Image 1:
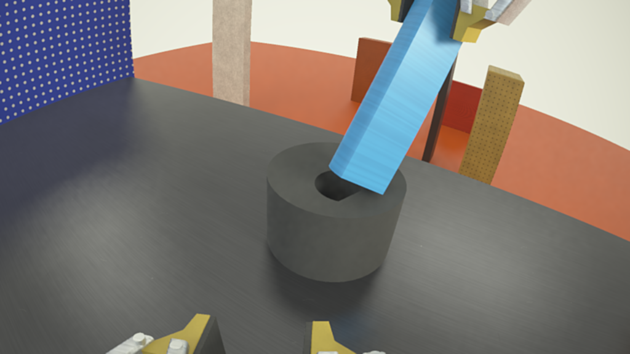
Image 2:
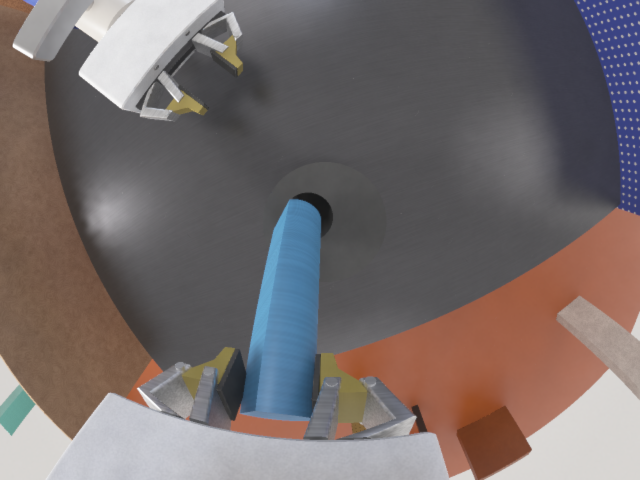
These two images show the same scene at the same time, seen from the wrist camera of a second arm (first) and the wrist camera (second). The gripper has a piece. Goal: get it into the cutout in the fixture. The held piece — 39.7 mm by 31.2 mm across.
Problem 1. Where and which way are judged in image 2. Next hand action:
Swing the piece's tail end 2 degrees right and 27 degrees up in the image, pivoting on its tip. Twist it 30 degrees counterclockwise, as seen from its tail end. Shift the piece 0.0096 m right. Then push it straight in.

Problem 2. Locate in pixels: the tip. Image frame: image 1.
[356, 179]

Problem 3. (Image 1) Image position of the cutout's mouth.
[343, 185]

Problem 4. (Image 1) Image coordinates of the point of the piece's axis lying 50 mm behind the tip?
[393, 110]

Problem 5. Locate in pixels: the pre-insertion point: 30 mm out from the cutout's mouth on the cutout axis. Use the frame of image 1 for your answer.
[349, 145]

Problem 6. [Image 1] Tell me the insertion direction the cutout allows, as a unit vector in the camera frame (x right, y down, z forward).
[-0.09, 0.85, 0.53]

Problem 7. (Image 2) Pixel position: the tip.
[295, 220]

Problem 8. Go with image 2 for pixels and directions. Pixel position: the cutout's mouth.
[307, 217]

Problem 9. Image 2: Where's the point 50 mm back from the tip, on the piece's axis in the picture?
[287, 272]

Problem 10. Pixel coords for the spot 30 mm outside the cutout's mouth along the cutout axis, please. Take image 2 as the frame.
[306, 227]

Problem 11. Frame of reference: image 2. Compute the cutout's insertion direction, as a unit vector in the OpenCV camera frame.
[-0.02, -0.31, 0.95]

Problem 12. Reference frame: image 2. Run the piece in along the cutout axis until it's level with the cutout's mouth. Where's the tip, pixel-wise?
[295, 217]

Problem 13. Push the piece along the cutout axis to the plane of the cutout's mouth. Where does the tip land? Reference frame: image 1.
[353, 191]
